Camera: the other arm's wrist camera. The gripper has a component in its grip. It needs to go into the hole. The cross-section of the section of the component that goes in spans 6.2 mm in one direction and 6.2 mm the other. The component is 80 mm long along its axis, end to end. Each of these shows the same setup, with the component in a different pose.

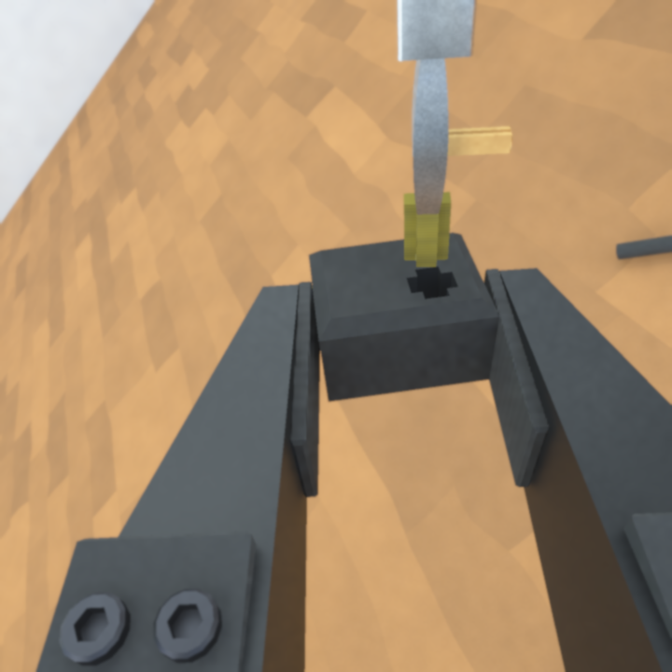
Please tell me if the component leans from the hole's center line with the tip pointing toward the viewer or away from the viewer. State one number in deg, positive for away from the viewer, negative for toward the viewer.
-1
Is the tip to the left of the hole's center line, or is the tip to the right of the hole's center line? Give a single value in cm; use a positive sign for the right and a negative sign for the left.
-0.11
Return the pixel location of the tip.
(425, 254)

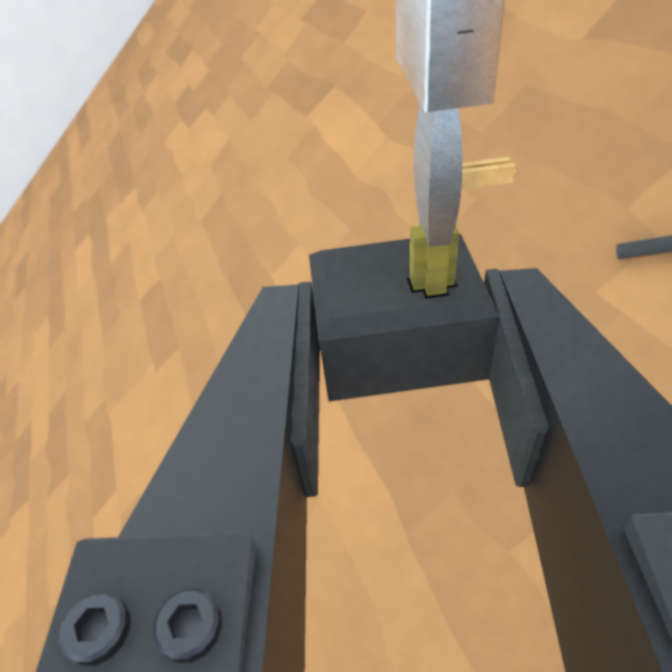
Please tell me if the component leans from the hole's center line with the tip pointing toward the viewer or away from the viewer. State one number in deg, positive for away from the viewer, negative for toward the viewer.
0
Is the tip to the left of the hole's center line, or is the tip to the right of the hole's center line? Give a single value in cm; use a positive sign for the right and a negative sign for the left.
0.00
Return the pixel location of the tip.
(431, 281)

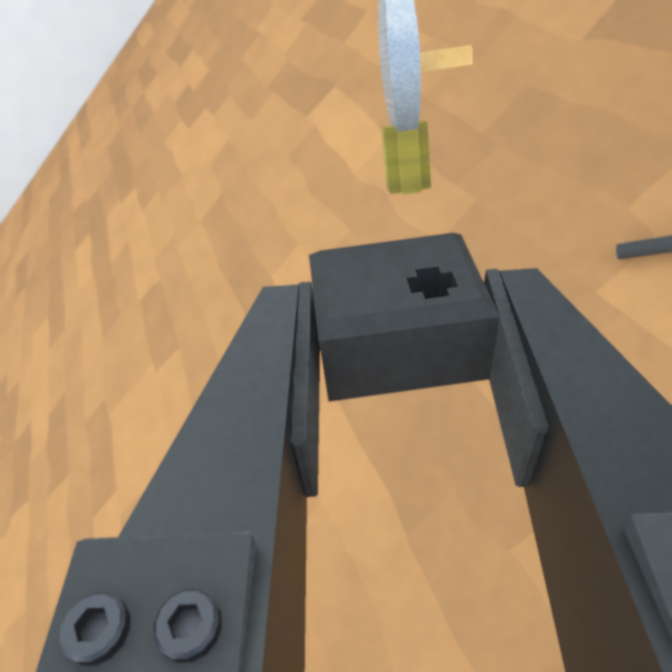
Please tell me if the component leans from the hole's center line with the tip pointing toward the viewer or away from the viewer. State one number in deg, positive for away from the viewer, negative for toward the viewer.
-19
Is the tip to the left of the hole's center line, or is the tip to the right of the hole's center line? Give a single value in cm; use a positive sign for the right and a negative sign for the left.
-0.37
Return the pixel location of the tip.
(408, 189)

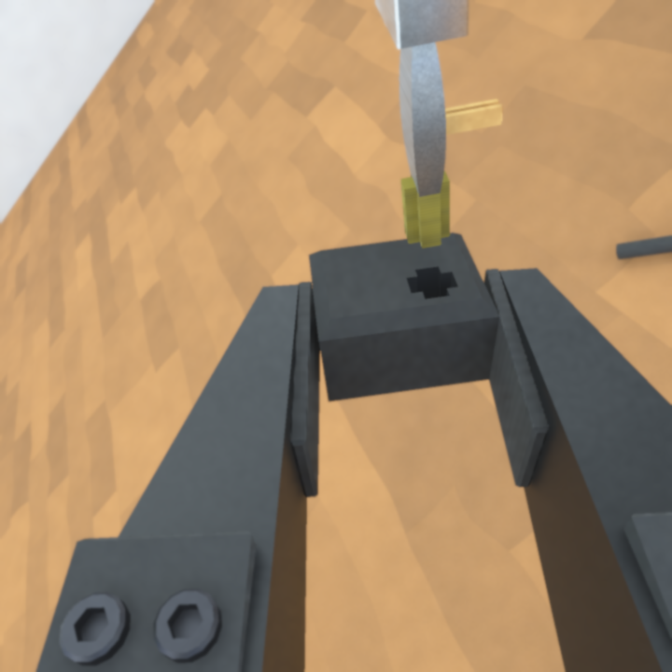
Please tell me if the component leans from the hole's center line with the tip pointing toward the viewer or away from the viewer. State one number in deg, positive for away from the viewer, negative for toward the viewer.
1
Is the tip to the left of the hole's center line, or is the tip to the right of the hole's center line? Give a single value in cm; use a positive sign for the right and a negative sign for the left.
-0.10
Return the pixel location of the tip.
(427, 235)

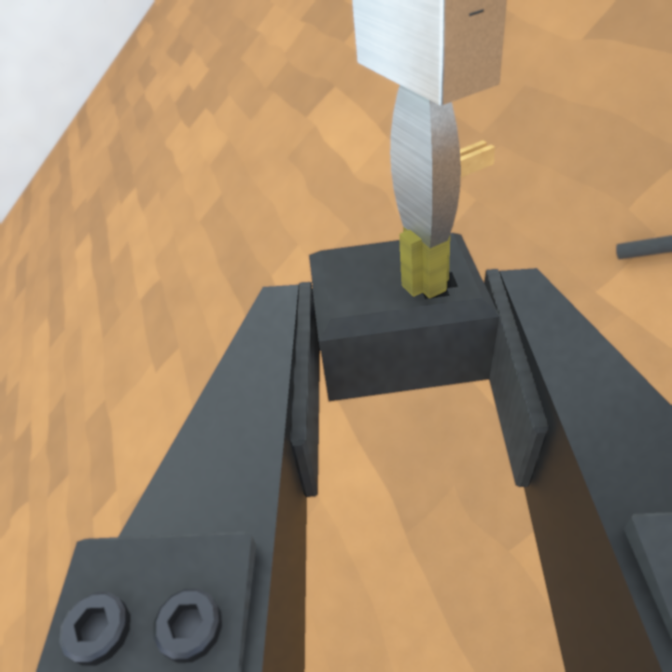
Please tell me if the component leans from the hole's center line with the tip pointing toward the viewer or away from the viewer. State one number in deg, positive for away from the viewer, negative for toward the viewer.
0
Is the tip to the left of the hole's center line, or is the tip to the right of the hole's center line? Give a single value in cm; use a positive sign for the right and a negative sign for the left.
-0.10
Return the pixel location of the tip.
(425, 283)

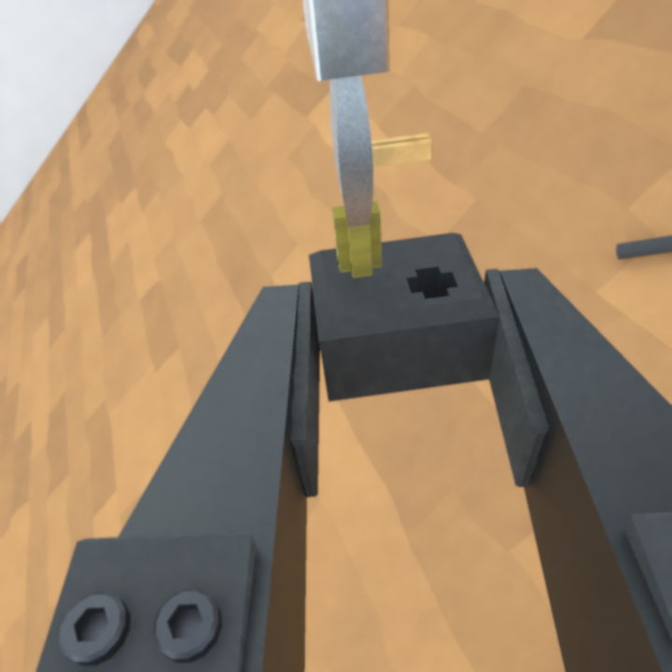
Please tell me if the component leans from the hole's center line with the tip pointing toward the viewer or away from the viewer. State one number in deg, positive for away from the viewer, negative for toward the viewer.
0
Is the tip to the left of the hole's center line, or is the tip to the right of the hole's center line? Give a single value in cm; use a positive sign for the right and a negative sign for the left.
-1.06
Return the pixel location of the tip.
(359, 264)

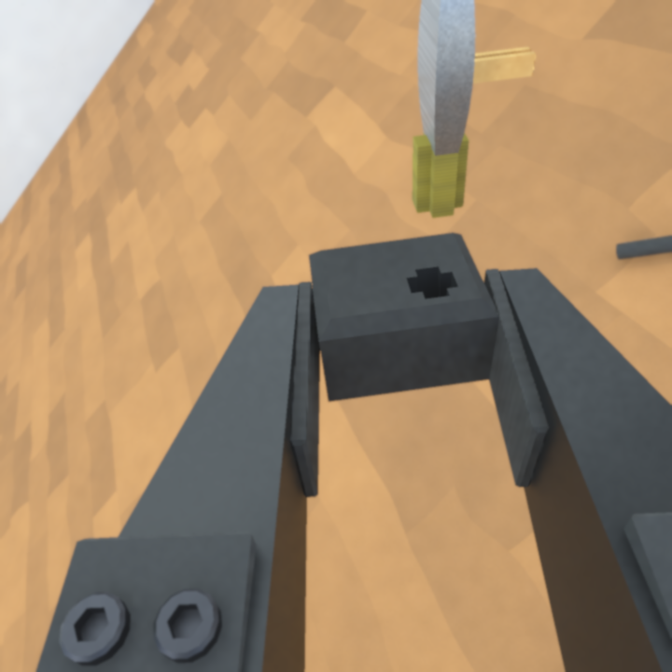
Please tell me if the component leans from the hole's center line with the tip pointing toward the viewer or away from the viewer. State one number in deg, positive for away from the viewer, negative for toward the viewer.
0
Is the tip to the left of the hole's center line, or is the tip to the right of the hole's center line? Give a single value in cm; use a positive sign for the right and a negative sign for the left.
0.03
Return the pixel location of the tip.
(437, 204)

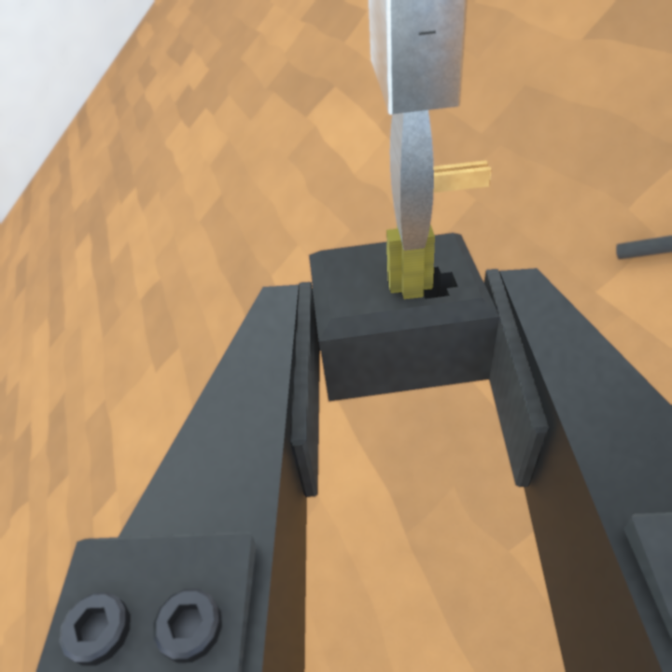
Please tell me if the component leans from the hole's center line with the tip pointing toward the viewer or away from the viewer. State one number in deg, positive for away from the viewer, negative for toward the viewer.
0
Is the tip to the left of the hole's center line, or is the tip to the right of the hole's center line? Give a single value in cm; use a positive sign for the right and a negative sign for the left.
-0.32
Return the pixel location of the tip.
(409, 285)
